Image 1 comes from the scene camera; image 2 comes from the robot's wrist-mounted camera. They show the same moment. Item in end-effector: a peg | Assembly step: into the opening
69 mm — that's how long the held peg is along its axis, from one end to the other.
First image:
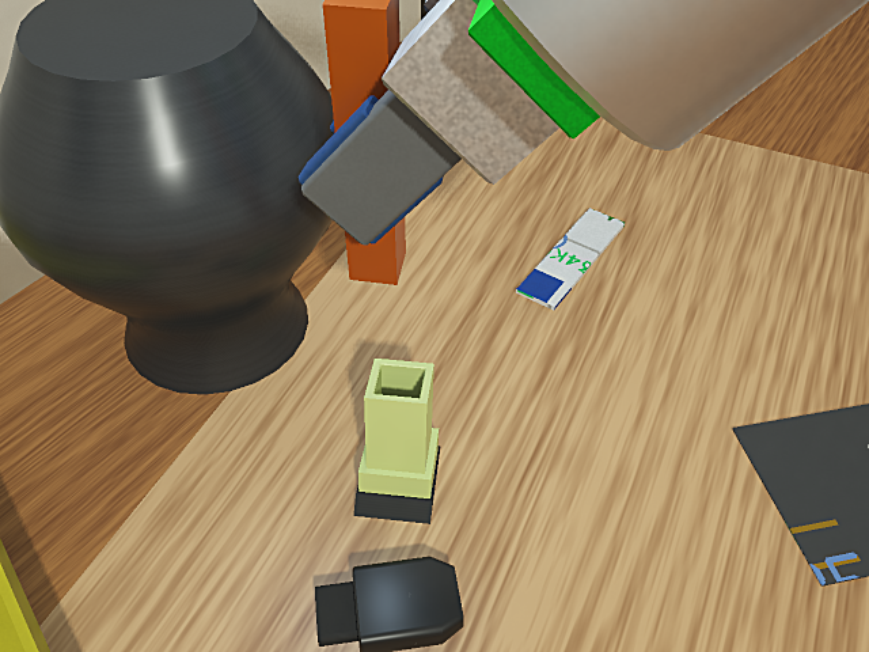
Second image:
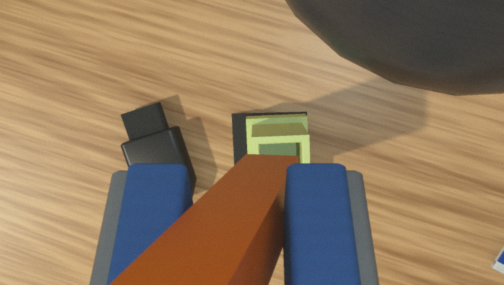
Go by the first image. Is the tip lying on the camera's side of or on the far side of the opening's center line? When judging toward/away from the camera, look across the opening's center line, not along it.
Camera's side
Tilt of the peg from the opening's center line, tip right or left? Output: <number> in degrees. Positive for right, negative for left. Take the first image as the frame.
2
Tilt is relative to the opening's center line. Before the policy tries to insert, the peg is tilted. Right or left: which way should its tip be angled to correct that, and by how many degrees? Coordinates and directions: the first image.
Left, 2 degrees
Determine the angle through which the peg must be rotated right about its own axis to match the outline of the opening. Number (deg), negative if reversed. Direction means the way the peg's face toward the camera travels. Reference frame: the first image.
3
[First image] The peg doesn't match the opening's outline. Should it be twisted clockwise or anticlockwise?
anticlockwise
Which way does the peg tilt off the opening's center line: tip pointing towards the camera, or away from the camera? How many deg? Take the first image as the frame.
Away, 11°
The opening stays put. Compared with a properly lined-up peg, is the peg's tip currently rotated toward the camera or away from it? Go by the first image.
The tip is rotated 11° away from the camera.
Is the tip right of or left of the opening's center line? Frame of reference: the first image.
Left
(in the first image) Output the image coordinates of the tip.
[378, 265]
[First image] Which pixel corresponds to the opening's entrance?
[400, 380]
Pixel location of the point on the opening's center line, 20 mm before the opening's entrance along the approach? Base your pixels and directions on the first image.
[400, 321]
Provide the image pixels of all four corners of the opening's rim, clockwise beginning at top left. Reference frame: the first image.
[381, 363], [425, 367], [419, 397], [373, 393]
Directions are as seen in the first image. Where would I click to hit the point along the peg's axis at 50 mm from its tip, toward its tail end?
[366, 82]
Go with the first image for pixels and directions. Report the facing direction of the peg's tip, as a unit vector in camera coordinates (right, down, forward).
[0.00, 0.67, 0.74]
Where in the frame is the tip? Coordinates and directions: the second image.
[272, 180]
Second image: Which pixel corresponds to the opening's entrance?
[281, 164]
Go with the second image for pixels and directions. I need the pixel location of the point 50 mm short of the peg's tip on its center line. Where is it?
[212, 273]
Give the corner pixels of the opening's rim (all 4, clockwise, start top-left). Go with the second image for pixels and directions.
[259, 144], [302, 142], [303, 184], [261, 185]
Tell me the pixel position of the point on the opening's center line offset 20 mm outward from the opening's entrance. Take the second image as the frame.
[285, 180]
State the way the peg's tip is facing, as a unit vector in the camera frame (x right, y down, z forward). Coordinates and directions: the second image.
[0.19, -0.18, 0.97]
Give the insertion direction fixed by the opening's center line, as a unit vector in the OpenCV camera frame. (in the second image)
[0.00, -0.17, 0.98]
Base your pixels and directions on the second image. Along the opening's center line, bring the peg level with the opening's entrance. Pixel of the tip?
[268, 148]
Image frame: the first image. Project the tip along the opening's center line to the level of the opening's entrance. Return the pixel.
[380, 387]
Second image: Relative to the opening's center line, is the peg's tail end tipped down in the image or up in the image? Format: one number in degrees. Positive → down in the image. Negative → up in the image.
0
